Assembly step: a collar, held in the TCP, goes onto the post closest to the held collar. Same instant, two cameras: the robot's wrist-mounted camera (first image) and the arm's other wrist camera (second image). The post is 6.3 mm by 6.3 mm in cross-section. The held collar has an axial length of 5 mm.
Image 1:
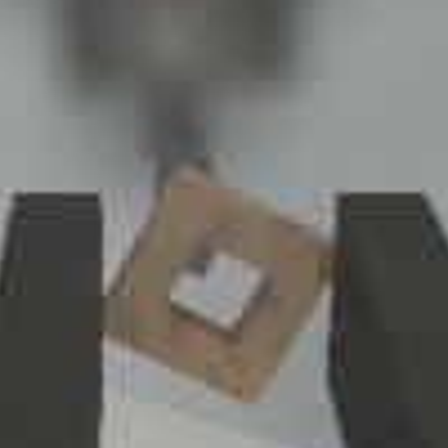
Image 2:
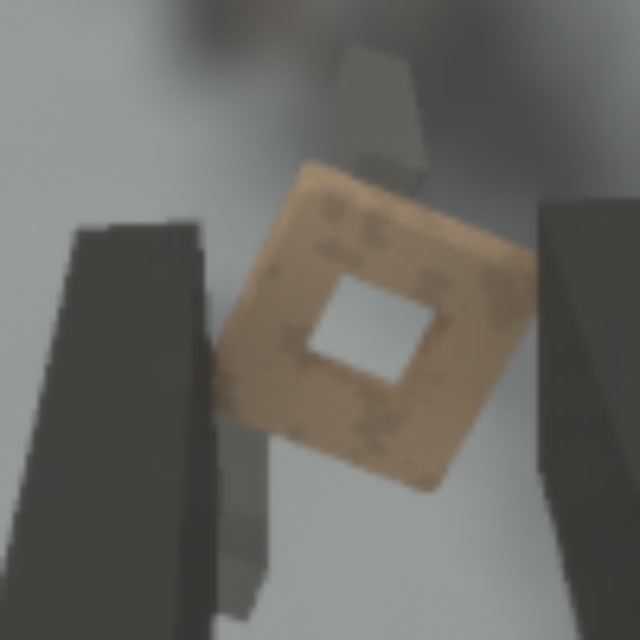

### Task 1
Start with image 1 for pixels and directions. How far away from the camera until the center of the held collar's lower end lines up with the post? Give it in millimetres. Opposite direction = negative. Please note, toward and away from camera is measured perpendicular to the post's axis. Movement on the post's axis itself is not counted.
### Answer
4.0

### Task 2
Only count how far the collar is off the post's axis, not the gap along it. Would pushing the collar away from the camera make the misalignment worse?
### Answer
No

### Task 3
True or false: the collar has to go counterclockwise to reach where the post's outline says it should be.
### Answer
True.

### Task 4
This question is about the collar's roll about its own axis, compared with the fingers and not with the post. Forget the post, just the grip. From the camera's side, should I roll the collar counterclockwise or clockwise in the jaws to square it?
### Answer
counterclockwise

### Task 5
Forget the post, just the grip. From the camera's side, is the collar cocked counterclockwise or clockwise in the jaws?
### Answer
clockwise
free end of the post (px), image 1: [191, 252]
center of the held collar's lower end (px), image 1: [215, 278]
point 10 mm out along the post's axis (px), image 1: [195, 284]
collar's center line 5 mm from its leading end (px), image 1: [217, 293]
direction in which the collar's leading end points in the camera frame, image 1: [0.00, -0.37, 0.93]
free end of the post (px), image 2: [381, 187]
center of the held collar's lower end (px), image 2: [369, 315]
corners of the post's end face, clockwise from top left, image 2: [364, 151], [419, 170], [399, 222], [344, 204]
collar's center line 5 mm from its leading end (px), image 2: [372, 343]
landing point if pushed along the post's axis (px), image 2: [361, 235]
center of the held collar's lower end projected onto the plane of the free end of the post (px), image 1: [207, 220]
